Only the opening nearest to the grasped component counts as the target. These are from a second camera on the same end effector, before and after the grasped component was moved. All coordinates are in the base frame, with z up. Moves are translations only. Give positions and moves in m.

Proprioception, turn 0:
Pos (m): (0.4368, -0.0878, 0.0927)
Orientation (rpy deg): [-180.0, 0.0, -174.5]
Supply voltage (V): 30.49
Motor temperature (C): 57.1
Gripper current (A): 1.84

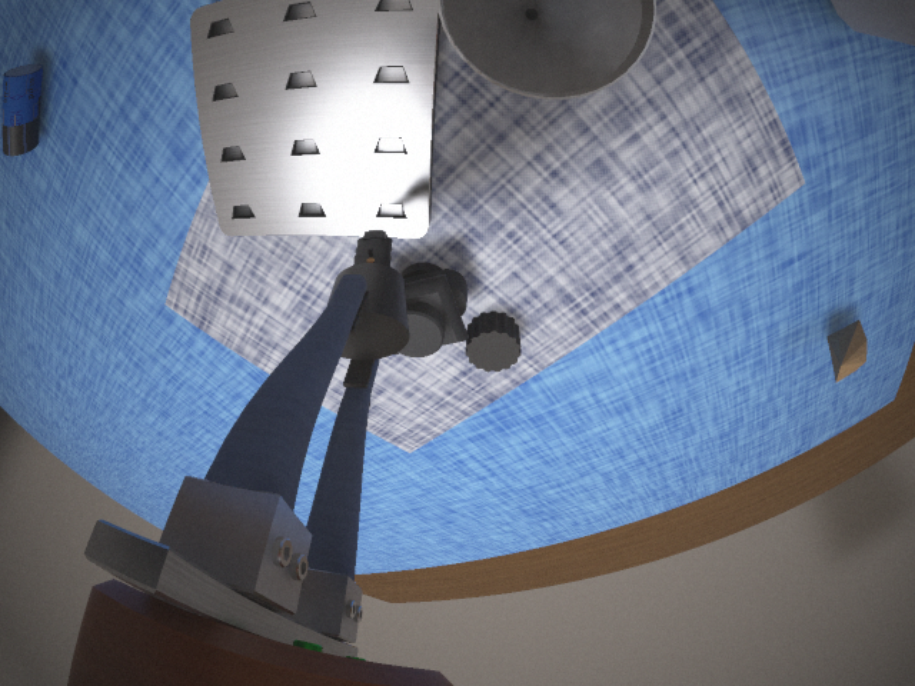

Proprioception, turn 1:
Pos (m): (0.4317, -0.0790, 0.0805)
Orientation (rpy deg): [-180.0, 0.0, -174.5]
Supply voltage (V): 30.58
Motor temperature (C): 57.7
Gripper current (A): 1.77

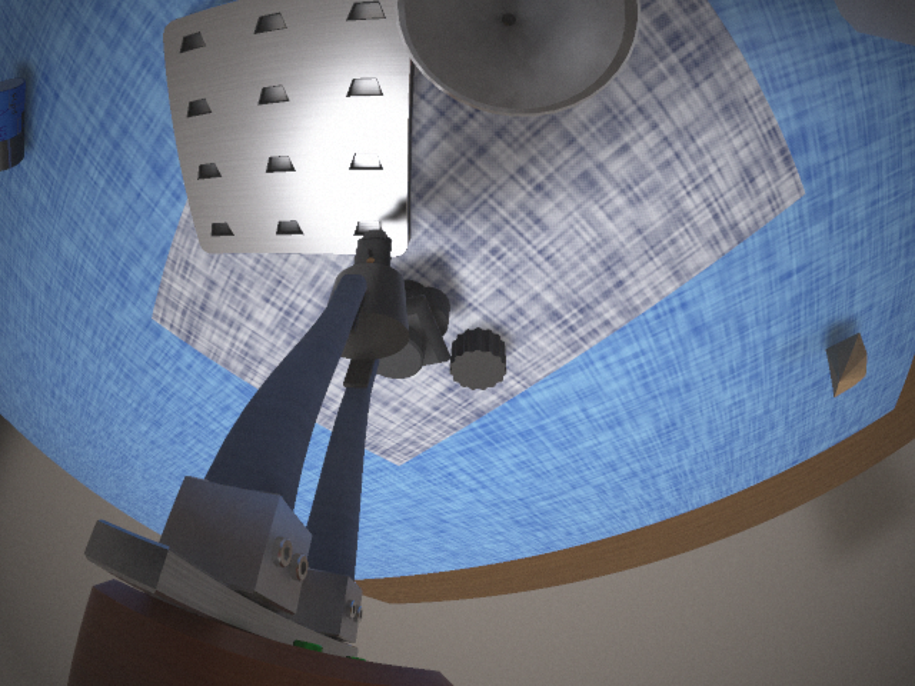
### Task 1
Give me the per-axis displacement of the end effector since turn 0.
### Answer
(-0.0051, 0.0088, -0.0122)
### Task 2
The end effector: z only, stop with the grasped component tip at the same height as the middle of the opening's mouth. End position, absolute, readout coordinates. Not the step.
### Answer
(0.4317, -0.0790, 0.0730)
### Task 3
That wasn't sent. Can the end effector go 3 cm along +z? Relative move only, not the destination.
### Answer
(0.0000, 0.0000, 0.0300)
